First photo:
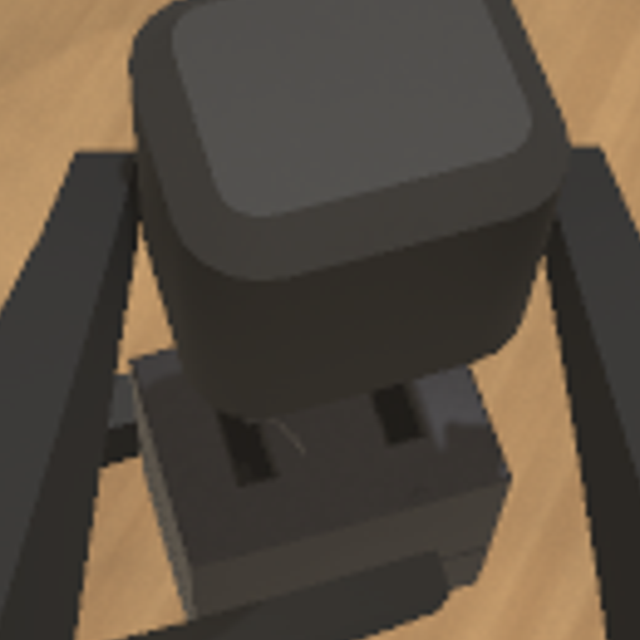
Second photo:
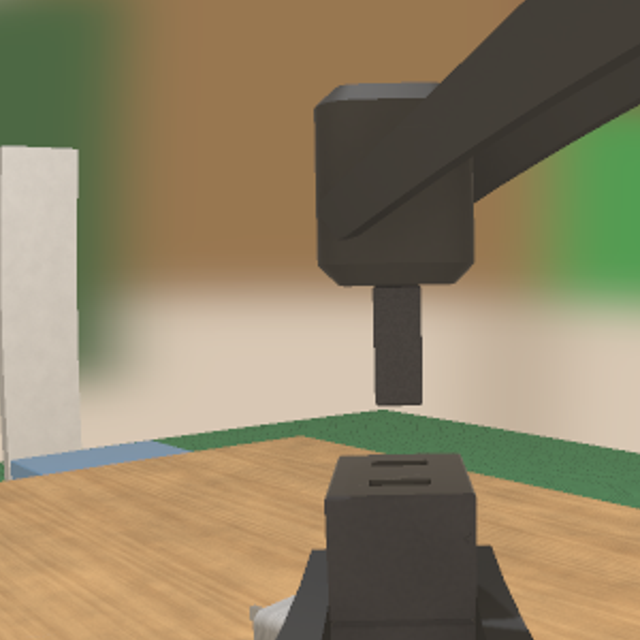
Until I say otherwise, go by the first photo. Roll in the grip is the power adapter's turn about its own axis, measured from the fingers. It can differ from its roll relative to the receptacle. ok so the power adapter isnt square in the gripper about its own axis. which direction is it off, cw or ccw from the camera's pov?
ccw

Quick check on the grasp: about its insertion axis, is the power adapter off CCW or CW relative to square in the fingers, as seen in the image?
CCW
